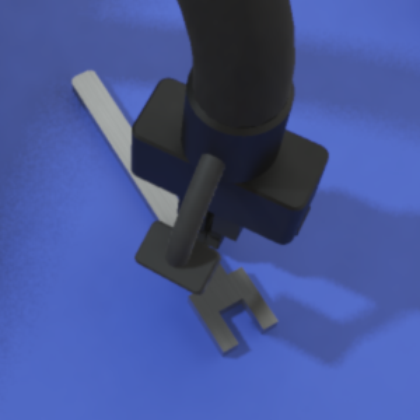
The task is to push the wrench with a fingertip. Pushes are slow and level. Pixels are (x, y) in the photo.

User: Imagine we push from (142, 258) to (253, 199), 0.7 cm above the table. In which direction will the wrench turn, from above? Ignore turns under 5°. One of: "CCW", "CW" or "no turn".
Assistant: CCW
